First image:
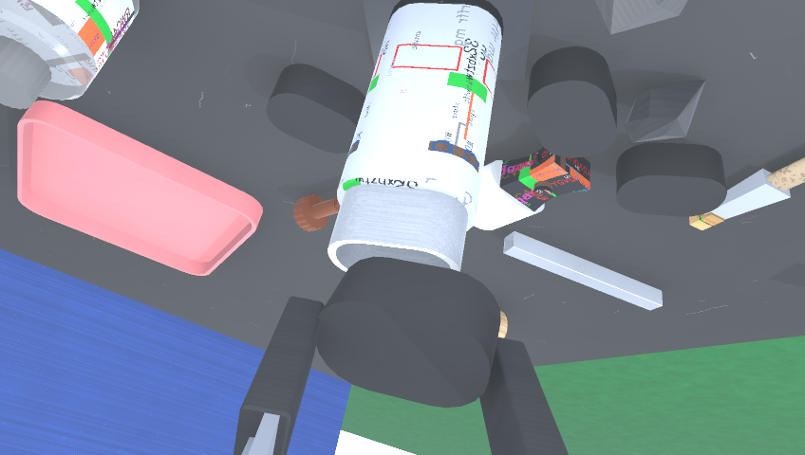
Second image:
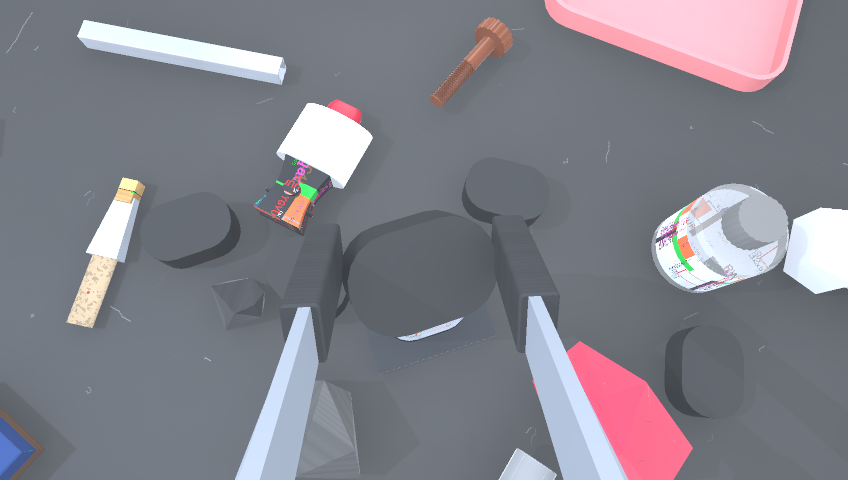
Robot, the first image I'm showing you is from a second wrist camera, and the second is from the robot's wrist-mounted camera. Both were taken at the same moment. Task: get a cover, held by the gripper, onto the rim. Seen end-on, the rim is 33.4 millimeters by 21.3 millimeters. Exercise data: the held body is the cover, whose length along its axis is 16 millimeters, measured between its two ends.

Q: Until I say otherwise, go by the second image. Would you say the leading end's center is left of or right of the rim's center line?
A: Left
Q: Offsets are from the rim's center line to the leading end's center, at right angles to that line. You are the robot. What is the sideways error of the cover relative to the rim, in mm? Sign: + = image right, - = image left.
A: -8.0 mm
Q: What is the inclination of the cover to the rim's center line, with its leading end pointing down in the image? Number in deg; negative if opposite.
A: -23
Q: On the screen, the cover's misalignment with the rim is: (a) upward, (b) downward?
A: (b) downward
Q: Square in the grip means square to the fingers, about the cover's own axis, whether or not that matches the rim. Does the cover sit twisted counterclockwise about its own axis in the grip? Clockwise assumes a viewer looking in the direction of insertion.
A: Yes
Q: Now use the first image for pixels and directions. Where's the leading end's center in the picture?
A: (418,307)
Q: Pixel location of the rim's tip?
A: (392,264)
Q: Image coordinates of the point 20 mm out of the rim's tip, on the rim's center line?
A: (375,341)
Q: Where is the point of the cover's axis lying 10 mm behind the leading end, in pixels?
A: (406,336)
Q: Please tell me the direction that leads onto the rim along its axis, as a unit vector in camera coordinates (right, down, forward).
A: [0.19, -0.85, 0.50]
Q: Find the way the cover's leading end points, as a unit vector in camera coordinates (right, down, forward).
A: [0.29, -0.52, 0.80]
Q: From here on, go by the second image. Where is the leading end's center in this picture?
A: (410,264)
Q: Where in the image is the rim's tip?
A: (436,265)
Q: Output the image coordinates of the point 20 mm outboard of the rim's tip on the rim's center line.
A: (441,248)
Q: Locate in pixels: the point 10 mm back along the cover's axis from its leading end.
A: (419,271)
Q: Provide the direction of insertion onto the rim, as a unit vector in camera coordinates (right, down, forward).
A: [-0.04, 0.26, 0.96]
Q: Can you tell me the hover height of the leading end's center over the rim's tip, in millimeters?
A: 10.1 mm
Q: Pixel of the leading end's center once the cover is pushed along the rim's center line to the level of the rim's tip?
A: (409,272)
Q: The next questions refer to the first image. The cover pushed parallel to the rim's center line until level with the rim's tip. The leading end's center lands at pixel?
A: (425,269)
